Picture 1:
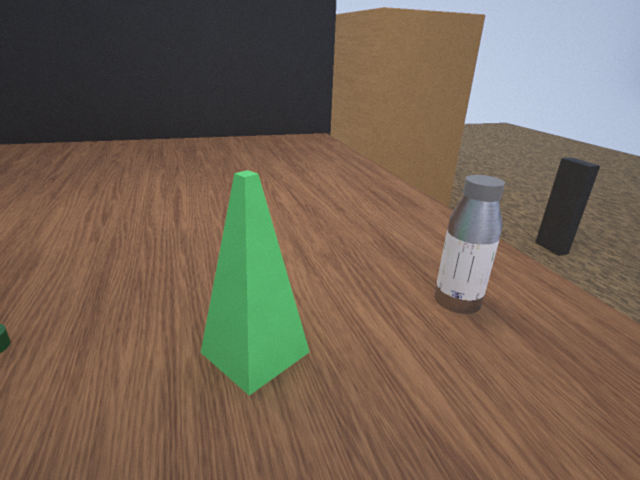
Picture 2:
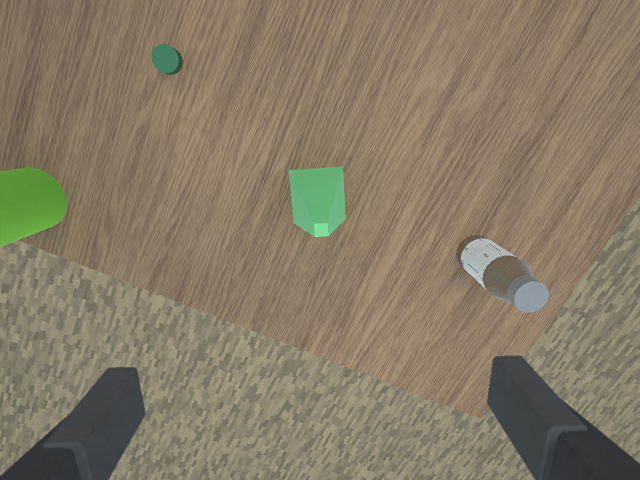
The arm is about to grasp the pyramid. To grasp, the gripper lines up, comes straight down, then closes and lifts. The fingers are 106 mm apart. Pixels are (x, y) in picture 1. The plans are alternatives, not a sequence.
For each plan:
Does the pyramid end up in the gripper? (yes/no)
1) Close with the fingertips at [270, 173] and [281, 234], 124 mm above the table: no
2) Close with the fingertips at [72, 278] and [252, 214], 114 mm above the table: no
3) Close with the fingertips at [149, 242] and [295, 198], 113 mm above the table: yes
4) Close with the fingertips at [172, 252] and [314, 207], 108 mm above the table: yes
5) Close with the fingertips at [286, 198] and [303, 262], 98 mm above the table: no
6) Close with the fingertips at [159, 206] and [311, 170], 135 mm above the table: yes
